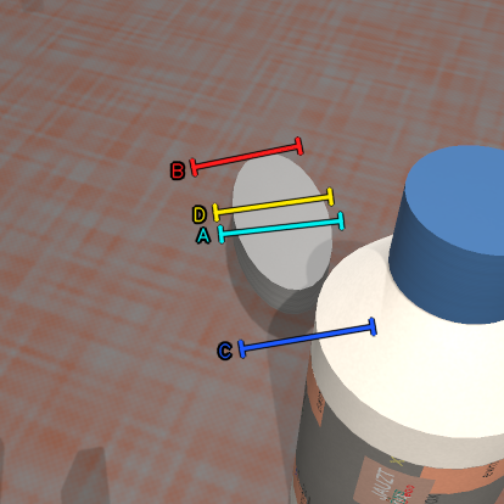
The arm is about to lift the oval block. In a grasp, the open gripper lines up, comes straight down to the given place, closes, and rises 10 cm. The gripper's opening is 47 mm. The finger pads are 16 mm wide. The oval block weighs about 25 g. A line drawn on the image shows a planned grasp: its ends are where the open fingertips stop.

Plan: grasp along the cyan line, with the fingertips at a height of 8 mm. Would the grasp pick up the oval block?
Yes.
